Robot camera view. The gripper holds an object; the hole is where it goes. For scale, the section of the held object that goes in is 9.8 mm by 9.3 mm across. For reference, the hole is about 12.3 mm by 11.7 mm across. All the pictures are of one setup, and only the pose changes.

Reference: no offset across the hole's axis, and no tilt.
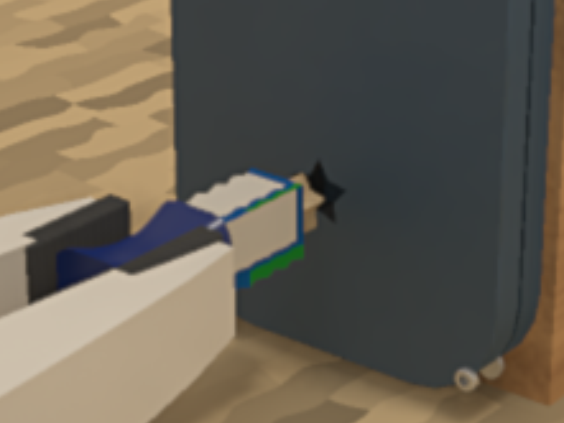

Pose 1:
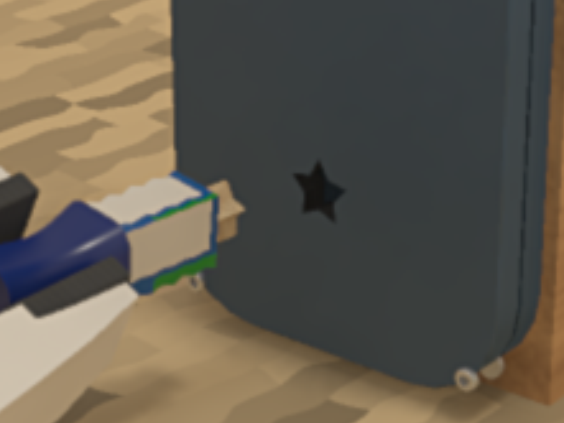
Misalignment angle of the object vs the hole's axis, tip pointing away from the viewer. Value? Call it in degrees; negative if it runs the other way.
-5
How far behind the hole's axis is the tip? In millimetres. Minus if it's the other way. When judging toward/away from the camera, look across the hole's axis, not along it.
4
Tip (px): [225, 206]
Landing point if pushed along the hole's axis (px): [290, 174]

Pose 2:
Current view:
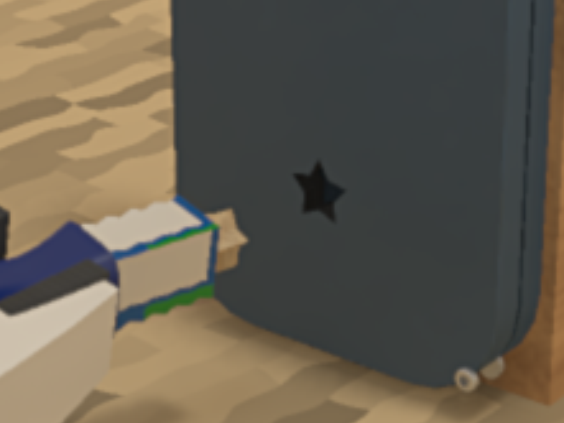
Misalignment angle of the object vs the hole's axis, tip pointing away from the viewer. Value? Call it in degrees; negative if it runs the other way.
-8
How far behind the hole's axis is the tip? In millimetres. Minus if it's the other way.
-1
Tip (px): [229, 235]
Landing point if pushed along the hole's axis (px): [323, 187]

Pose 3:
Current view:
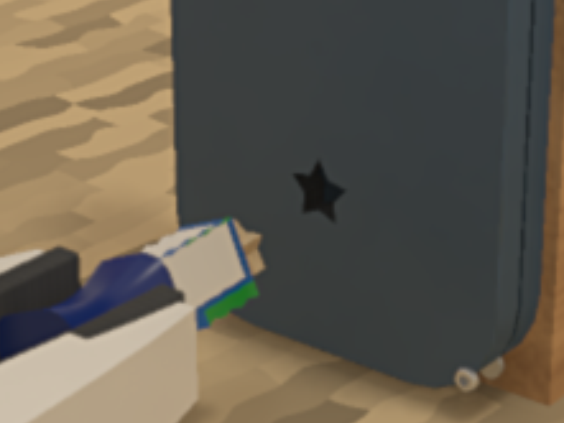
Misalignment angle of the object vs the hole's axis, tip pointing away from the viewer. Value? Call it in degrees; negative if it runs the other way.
6
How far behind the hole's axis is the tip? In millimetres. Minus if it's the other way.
0
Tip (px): [243, 246]
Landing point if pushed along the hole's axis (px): [325, 204]

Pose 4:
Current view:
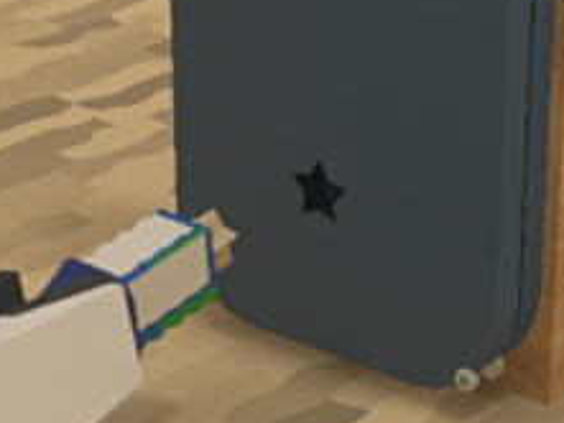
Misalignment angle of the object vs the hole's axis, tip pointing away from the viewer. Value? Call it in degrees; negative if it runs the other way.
-4
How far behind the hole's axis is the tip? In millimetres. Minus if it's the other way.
1
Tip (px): [216, 234]
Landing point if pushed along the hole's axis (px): [311, 186]
